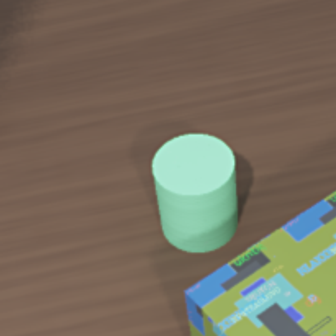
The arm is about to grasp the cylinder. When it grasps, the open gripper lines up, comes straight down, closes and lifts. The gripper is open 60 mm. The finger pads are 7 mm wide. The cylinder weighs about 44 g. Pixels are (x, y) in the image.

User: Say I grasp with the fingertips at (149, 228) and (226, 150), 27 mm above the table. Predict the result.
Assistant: It's held firmly, and lifts cleanly.
